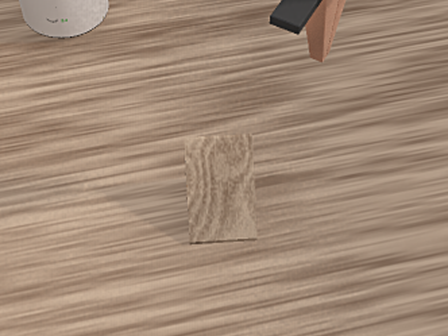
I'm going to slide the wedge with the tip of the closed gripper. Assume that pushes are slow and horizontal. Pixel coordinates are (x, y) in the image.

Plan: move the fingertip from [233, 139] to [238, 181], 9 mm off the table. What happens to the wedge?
It slides, and turns clockwise by about 35° (seen from above).
